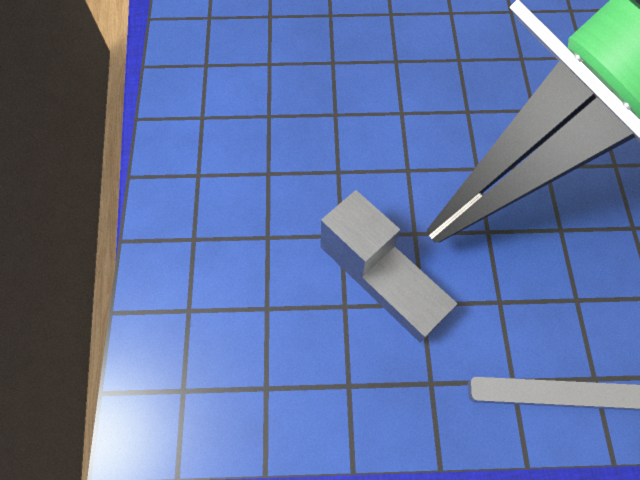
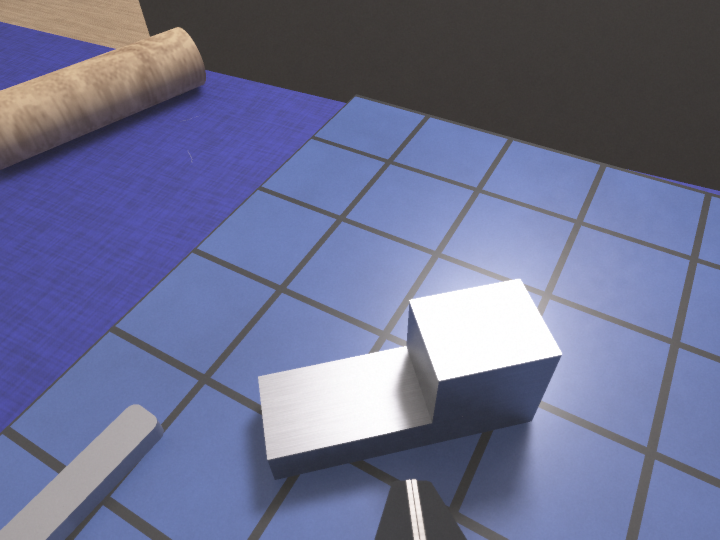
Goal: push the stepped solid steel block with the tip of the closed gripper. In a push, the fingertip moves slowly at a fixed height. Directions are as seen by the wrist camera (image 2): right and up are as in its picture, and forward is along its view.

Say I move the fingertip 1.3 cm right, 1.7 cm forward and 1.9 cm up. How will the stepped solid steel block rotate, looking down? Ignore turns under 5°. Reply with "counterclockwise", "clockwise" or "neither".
counterclockwise

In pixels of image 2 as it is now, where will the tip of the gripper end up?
(450, 400)

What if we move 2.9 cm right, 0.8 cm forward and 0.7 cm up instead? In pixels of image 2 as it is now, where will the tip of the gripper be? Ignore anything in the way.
(511, 451)

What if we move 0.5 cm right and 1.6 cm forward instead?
(422, 464)

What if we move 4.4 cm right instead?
(573, 486)
